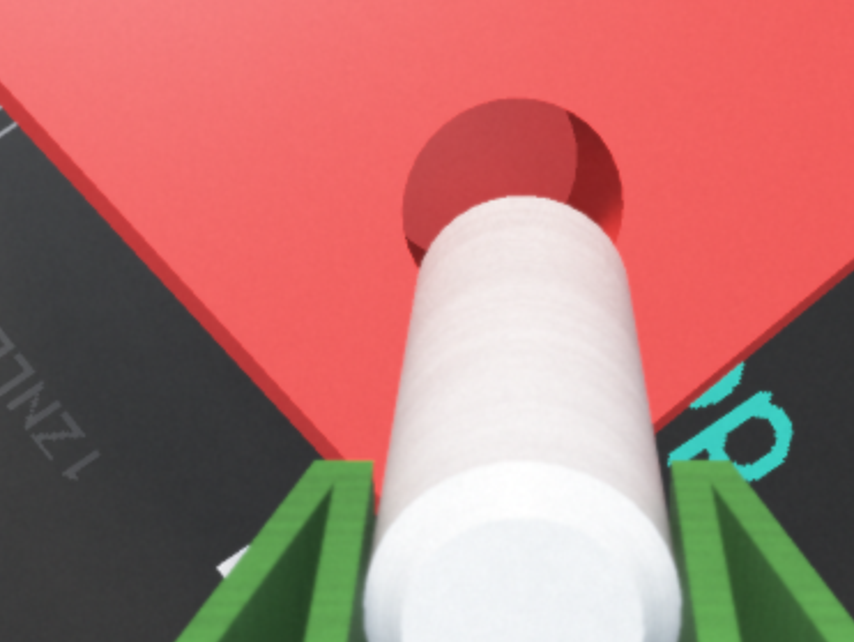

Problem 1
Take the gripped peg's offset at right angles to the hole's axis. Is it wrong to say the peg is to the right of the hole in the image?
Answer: Yes

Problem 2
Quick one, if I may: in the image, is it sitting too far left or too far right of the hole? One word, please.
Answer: left

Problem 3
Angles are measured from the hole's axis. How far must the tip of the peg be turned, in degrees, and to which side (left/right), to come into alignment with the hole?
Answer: 11 degrees, left
